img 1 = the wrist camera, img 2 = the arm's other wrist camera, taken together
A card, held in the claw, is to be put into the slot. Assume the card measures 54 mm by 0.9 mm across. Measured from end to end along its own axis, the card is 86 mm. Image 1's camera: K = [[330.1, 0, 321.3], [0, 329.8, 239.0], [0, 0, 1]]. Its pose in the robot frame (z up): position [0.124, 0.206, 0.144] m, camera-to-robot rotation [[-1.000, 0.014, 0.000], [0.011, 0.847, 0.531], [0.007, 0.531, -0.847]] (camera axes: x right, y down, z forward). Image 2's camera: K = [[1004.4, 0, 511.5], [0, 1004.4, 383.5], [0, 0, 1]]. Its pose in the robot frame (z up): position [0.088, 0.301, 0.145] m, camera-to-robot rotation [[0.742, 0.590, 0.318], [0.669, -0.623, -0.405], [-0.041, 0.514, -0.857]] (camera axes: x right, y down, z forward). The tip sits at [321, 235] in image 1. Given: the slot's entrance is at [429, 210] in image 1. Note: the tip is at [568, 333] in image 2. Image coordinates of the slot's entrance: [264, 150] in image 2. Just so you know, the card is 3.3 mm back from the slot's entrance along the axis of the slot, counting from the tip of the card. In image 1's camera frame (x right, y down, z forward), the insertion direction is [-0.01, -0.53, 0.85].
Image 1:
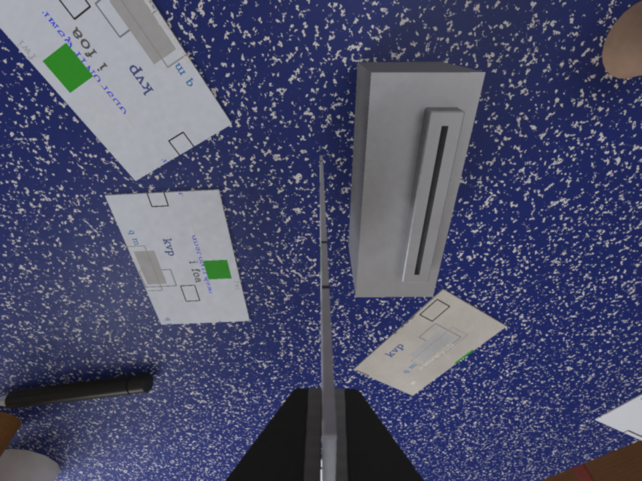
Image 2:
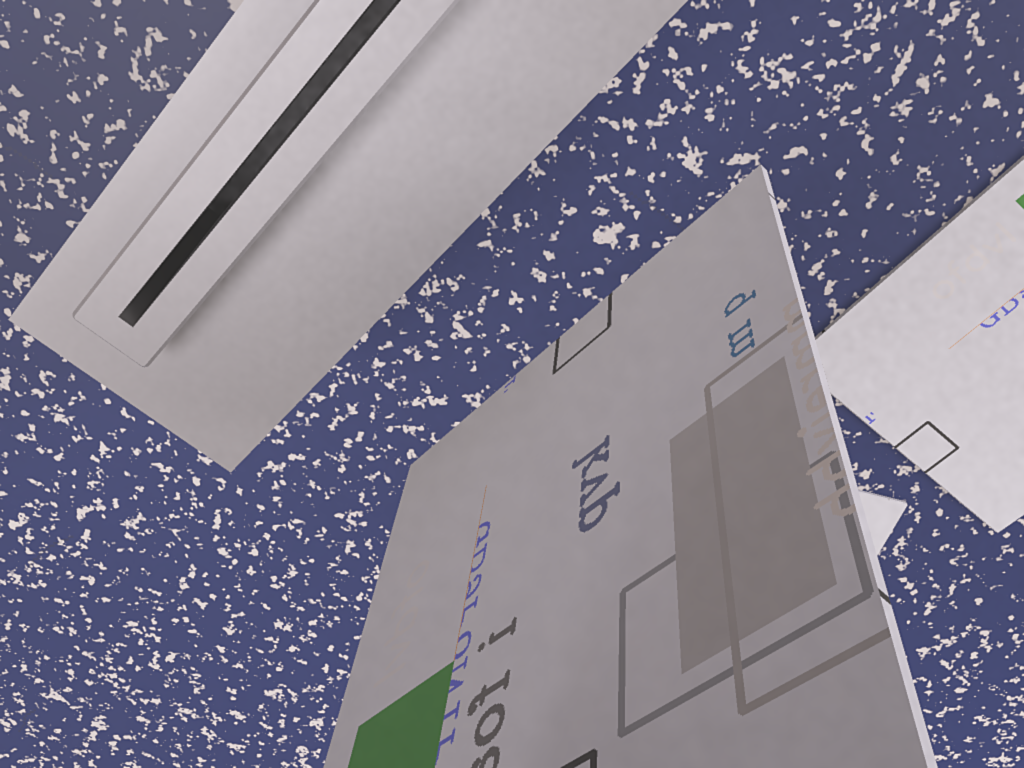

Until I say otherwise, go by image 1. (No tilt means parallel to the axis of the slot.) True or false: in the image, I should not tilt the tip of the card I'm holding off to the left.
True
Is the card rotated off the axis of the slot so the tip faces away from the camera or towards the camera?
Away
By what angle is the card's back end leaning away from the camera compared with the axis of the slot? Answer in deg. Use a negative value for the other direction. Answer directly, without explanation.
-4
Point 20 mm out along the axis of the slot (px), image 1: [448, 242]
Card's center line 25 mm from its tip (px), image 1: [322, 276]
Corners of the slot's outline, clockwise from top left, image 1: [441, 127], [448, 127], [419, 273], [414, 274]
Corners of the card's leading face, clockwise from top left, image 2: [418, 458], [749, 173], [755, 179], [423, 462]
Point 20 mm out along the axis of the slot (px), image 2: [206, 223]
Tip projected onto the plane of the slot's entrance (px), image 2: [568, 320]
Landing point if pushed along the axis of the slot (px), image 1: [321, 230]
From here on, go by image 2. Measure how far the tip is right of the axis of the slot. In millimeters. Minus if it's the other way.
+36
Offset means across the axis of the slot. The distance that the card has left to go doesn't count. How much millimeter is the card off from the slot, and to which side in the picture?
36 mm to the right
